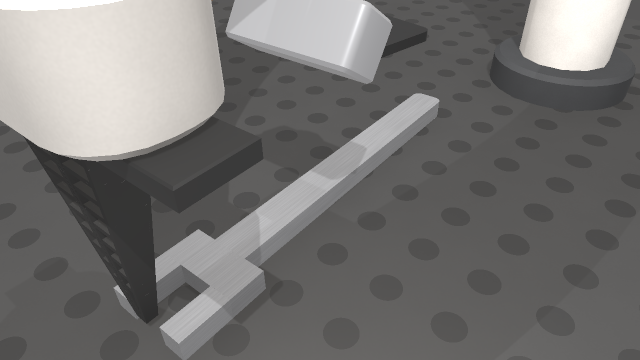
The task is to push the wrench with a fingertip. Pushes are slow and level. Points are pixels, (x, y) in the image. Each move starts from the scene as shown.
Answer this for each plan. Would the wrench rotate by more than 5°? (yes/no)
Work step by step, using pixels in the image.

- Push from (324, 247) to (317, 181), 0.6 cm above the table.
Center of mass: (315, 191)
Looking along the push, its line passes 0.2 cm right of the center of mass.
That leaves almost no lever to turn it.
Answer: no

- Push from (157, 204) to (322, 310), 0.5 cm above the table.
Center of mass: (315, 191)
Looking along the push, its line passes 5.3 cm right of the center of mass.
Pushing on the right turns it counterclockwise.
Answer: yes

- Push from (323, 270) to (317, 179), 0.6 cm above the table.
Center of mass: (315, 191)
Looking along the push, its line passes 0.2 cm right of the center of mass.
That leaves almost no lever to turn it.
Answer: no

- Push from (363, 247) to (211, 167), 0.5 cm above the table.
Center of mass: (315, 191)
Looking along the push, its line passes 1.7 cm left of the center of mass.
Pushing on the left turns it clockwise.
Answer: yes

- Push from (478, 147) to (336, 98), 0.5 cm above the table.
Center of mass: (315, 191)
Looking along the push, its line passes 8.6 cm right of the center of mass.
Pushing on the right turns it counterclockwise.
Answer: yes

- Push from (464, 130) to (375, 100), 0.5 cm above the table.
Center of mass: (315, 191)
Looking along the push, its line passes 9.9 cm right of the center of mass.
Pushing on the right turns it counterclockwise.
Answer: yes

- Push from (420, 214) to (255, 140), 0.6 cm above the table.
Center of mass: (315, 191)
Looking along the push, its line passes 1.5 cm right of the center of mass.
Pushing on the right turns it counterclockwise.
Answer: yes
